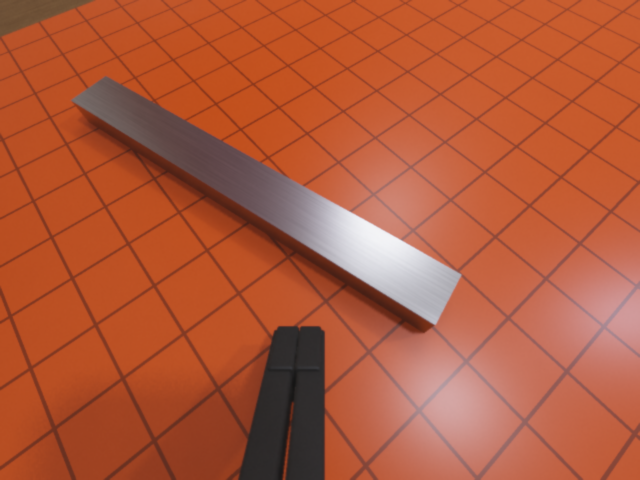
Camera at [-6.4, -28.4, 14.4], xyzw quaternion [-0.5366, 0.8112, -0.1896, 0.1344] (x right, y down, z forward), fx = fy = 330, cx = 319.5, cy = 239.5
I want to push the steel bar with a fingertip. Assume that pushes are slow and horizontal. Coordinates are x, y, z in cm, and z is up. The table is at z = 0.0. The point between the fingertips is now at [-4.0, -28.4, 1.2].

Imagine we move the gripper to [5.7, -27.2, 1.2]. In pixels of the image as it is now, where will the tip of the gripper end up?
[210, 169]

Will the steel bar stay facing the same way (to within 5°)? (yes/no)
yes

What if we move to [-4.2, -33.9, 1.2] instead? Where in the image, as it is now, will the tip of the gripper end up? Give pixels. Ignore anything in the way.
[426, 292]
